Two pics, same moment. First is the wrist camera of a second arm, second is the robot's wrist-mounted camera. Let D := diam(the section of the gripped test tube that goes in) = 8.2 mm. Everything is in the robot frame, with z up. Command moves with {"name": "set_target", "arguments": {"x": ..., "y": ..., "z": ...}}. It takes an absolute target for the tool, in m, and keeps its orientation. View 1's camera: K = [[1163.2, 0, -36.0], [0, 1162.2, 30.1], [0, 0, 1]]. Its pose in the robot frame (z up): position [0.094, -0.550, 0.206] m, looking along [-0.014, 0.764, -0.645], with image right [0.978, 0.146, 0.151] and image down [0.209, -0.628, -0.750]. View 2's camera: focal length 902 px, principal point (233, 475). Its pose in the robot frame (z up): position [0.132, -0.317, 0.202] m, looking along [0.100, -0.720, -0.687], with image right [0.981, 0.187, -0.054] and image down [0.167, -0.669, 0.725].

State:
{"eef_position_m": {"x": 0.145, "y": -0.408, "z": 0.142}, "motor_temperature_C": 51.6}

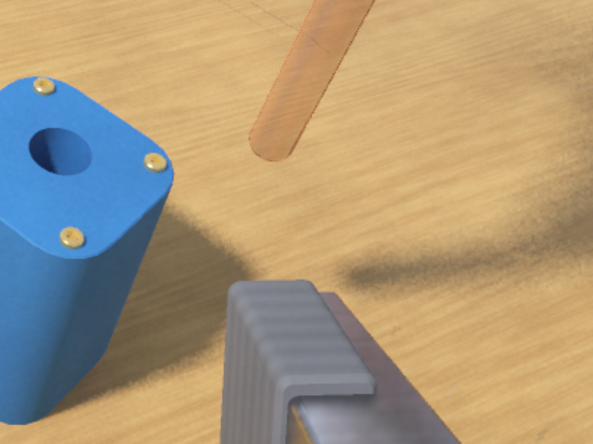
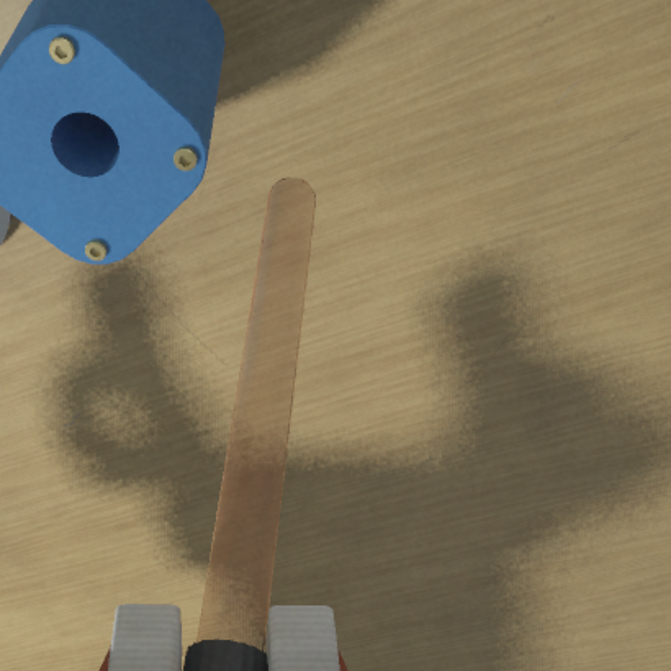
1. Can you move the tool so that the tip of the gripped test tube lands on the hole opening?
{"name": "set_target", "arguments": {"x": 0.108, "y": -0.412, "z": 0.133}}
